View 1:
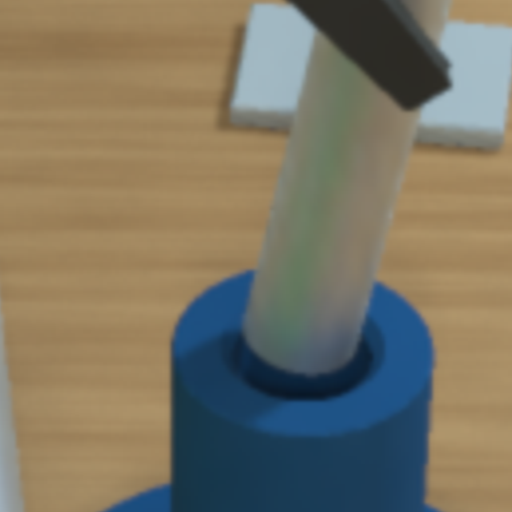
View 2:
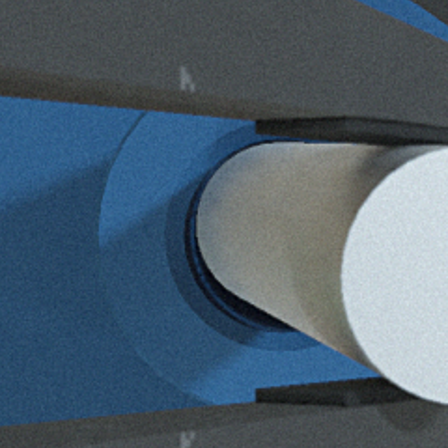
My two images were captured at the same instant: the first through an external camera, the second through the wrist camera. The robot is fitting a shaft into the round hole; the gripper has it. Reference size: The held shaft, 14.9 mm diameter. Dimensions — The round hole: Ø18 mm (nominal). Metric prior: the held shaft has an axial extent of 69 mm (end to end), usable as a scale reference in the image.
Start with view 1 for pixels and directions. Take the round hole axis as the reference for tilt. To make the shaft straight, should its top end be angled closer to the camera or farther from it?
It should be angled farther from the camera.
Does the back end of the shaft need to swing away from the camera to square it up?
Yes
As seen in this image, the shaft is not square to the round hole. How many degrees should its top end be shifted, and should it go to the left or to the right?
10 degrees, to the left
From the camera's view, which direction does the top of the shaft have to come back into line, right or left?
Left
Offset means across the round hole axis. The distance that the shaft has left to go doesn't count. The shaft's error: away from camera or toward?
Away from the camera.
